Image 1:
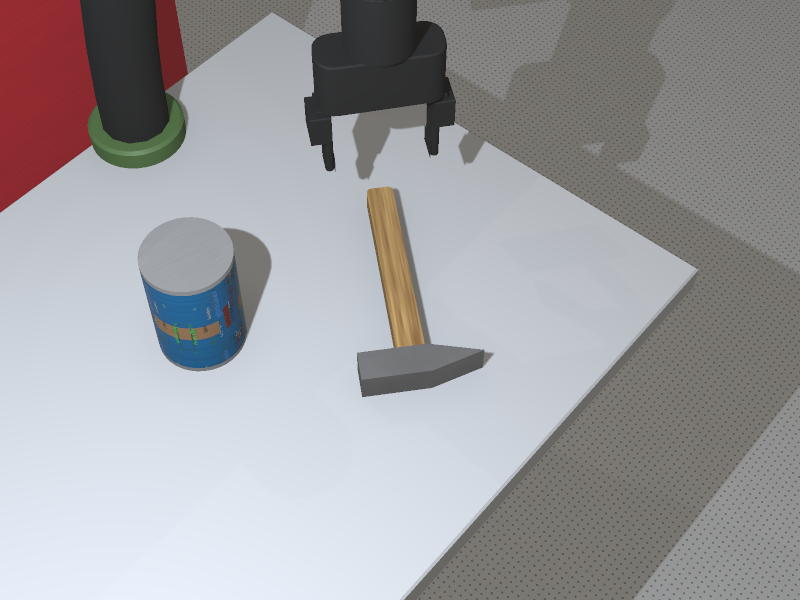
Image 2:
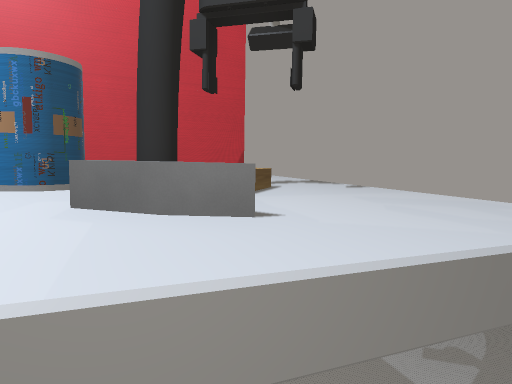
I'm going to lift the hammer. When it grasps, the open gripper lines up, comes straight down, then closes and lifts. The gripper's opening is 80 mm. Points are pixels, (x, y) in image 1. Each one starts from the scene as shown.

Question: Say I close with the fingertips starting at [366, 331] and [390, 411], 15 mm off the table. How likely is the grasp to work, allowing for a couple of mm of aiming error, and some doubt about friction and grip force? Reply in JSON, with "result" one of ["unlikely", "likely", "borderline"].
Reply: {"result": "likely"}

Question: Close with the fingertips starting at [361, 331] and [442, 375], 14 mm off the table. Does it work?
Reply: No.

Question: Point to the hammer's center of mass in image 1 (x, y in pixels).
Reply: [407, 358]

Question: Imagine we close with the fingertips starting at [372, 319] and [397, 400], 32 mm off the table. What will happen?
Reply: The fingers miss it, and close on air.

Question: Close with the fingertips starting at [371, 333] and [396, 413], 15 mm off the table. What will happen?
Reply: It's held firmly, and lifts cleanly.

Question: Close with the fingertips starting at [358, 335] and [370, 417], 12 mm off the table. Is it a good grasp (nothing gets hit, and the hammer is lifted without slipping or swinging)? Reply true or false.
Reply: true

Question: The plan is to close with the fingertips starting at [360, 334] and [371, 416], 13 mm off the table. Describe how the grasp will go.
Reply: It's held firmly, and lifts cleanly.

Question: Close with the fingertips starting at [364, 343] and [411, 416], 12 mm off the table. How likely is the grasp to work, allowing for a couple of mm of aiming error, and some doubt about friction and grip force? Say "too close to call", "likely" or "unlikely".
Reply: likely

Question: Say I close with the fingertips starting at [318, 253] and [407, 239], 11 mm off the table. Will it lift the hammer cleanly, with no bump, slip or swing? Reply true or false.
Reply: false

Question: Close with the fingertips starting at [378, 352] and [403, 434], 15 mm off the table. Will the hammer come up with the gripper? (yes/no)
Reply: yes
